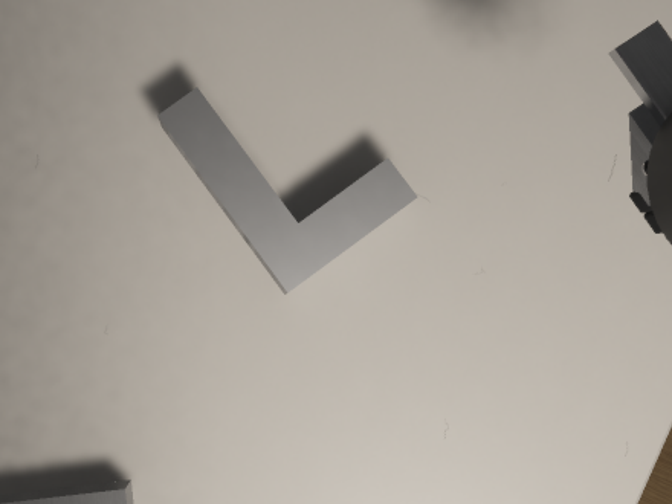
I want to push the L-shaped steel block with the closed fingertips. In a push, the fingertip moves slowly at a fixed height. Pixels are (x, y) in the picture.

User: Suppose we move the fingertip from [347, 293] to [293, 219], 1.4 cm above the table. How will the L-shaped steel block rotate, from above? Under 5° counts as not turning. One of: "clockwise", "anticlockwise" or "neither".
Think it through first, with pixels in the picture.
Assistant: In the picture, it goes mostly up.
The center of mass is at [279, 199].
The push's line passes through the center of mass.
Pushing up, through the center of mass, slides it with almost no turn.
Answer: neither
